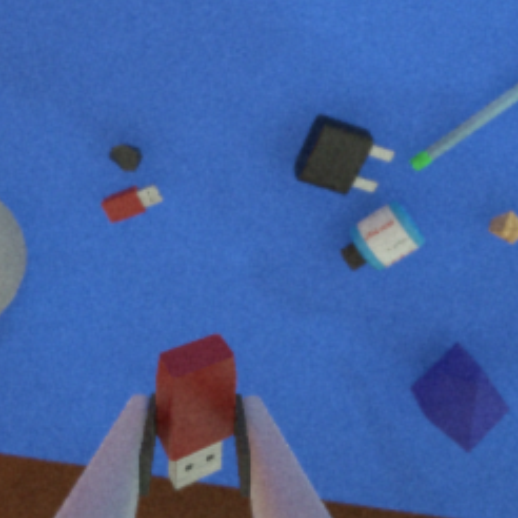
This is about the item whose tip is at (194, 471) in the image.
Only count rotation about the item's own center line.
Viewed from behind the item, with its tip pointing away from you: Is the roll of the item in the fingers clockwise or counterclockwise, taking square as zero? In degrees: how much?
counterclockwise, 27°
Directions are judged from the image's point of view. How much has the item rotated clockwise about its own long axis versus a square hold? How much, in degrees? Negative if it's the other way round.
-27
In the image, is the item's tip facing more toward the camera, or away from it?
away
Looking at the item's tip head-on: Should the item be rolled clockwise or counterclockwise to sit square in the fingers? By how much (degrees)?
counterclockwise, 27°
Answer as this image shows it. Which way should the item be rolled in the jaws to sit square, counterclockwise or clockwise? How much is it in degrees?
clockwise, 27°
